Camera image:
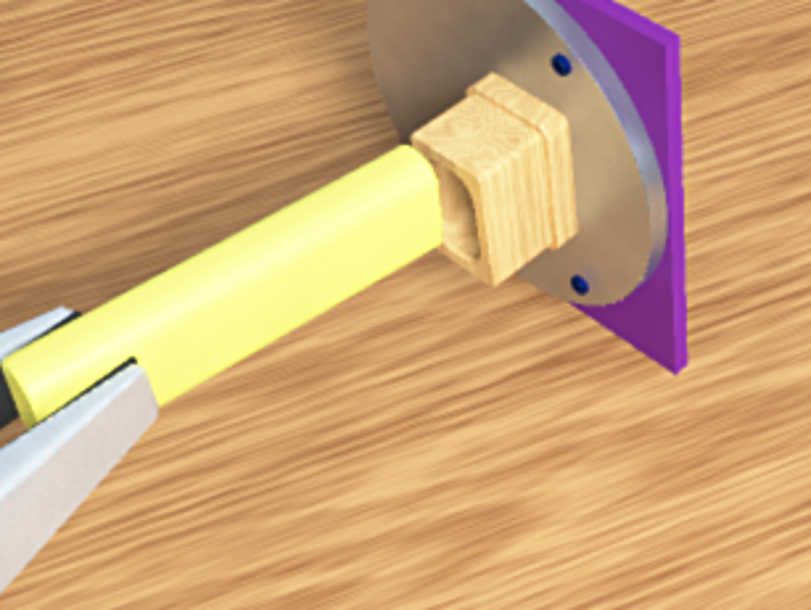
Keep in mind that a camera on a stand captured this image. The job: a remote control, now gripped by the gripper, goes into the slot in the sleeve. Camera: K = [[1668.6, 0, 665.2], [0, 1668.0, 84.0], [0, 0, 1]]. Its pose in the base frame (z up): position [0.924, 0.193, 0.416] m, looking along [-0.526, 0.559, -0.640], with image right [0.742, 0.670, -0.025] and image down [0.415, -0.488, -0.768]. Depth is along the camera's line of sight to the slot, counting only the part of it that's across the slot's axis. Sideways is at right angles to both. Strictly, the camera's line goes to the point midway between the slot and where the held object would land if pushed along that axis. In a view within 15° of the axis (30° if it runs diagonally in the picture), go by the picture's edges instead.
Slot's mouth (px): (452, 212)
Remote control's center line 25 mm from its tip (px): (344, 237)
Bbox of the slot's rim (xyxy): [426, 163, 478, 259]
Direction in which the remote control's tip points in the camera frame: [0.74, -0.42, 0.52]
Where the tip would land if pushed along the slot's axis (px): (437, 184)
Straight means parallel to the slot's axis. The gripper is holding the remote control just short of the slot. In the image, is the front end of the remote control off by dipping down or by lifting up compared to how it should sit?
down
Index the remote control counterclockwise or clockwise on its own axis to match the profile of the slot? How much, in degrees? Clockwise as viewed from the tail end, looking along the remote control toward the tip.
0°
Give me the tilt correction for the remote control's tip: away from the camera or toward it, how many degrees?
Away from the camera, 3°
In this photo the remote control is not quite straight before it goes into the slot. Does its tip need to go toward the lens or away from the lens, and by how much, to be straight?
Away from the lens, 3°
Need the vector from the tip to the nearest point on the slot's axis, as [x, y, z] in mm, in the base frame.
[4.9, 0.0, -7.4]
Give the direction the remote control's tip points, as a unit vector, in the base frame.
[0.11, 0.99, -0.02]
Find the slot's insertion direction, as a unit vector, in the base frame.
[0.00, 1.00, 0.00]
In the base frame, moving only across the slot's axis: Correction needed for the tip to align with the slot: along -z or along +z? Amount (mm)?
7.4 mm -z
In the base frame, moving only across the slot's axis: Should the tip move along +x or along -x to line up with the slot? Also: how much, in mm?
4.9 mm +x
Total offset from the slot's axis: 8.9 mm
